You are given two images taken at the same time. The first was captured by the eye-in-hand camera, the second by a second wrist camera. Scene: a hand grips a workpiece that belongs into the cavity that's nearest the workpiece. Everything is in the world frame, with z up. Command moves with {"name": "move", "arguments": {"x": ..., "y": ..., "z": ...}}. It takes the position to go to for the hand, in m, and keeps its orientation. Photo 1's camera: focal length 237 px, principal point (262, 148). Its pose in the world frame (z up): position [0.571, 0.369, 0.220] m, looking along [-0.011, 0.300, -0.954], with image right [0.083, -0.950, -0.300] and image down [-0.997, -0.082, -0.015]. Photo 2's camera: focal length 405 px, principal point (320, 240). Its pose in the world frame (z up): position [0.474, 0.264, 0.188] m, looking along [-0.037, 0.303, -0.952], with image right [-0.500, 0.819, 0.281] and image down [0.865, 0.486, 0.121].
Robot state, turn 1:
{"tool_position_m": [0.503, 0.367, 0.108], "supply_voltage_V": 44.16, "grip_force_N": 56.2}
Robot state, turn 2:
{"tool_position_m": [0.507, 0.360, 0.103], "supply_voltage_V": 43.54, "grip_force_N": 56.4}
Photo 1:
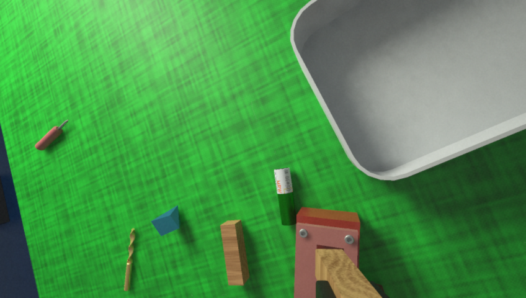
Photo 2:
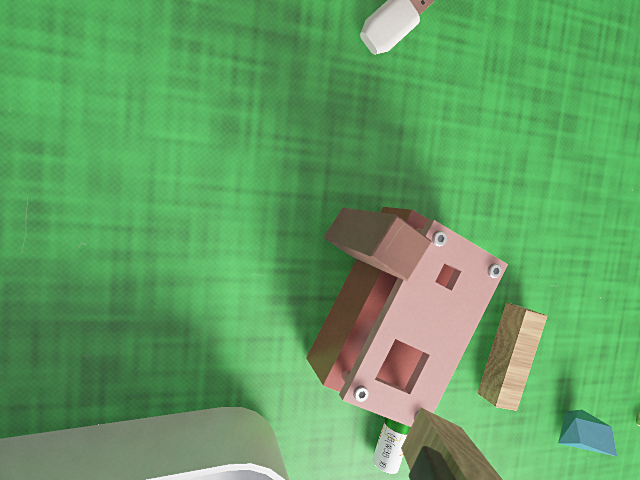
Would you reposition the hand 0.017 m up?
{"name": "move", "arguments": {"x": 0.507, "y": 0.360, "z": 0.120}}
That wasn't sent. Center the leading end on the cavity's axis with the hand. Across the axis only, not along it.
{"name": "move", "arguments": {"x": 0.495, "y": 0.359, "z": 0.103}}
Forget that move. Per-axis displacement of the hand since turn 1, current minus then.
[0.004, -0.007, -0.005]
